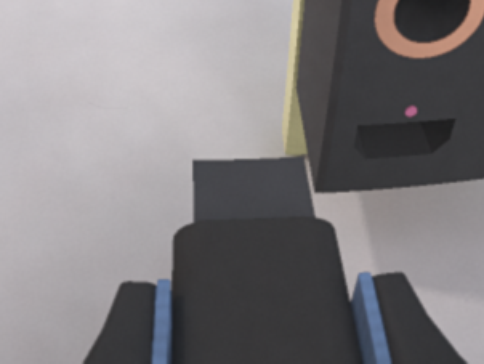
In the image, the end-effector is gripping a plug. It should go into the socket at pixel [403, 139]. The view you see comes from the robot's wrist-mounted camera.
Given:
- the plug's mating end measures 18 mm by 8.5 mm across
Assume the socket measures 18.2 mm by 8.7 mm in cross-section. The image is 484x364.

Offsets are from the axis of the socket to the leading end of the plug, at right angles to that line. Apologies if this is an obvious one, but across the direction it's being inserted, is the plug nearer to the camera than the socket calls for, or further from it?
nearer
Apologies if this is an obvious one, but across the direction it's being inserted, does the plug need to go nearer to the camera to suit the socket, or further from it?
further
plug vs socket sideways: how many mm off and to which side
27.4 mm, left
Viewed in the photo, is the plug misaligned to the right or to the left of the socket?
Left
